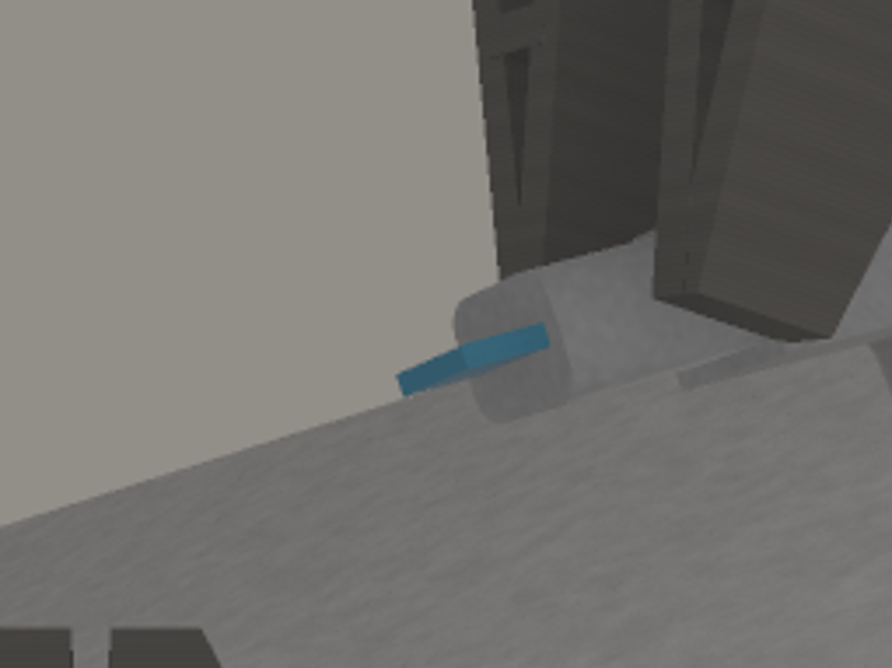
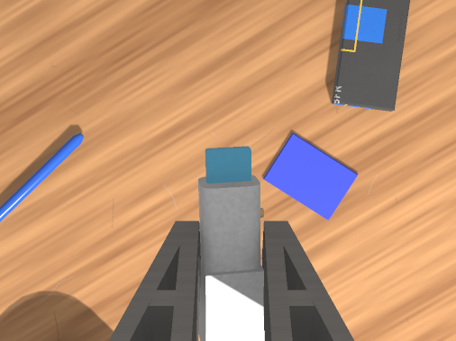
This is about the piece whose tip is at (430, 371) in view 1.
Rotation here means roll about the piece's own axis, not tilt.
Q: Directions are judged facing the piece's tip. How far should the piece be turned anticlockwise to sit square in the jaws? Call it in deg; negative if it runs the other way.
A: -9
